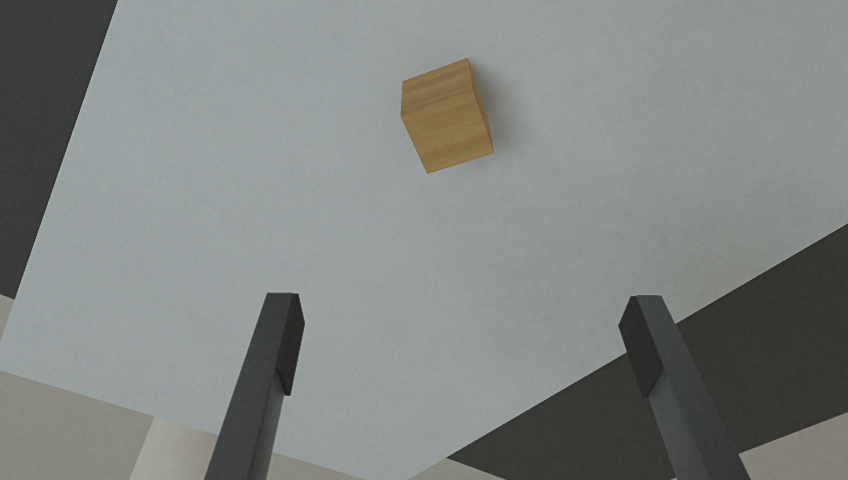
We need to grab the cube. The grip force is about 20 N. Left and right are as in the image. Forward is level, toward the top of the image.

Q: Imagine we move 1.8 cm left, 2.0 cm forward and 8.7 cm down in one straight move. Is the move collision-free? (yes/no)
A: yes

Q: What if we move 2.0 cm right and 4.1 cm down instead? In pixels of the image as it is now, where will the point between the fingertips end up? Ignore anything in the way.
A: [528, 192]

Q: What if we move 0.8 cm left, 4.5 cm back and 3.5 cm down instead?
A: [424, 314]

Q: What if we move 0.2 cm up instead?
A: [464, 317]
